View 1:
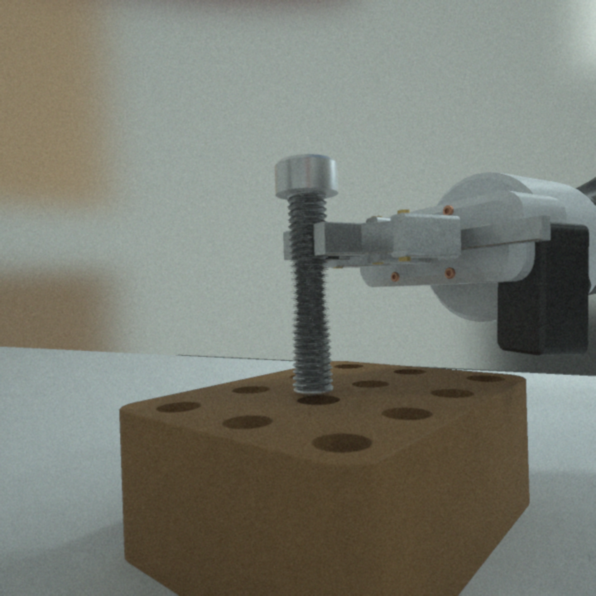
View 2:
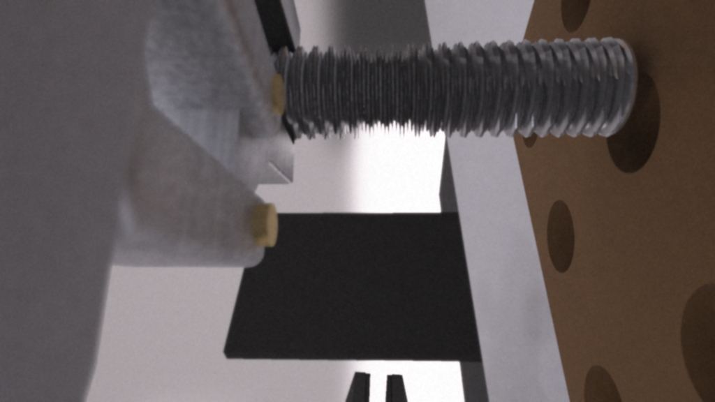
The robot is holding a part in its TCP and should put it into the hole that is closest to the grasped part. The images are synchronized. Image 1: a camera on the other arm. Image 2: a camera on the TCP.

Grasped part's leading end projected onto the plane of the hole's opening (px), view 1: (313, 397)
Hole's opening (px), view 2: (630, 122)
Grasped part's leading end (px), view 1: (313, 391)
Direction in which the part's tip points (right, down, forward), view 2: [1.00, -0.01, -0.05]
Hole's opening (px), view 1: (318, 400)
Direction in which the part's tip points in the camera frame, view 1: [0.03, 1.00, 0.01]

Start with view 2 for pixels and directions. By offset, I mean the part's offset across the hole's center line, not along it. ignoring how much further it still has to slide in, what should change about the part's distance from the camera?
make it closer

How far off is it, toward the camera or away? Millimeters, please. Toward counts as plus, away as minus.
-1.4 mm
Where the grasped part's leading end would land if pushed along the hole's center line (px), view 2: (629, 87)
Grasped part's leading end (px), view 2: (614, 87)
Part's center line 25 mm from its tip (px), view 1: (311, 327)
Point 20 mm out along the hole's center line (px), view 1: (316, 347)
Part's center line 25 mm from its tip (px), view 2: (460, 90)
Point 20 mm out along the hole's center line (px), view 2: (505, 124)

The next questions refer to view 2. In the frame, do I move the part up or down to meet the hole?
down

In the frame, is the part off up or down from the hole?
up
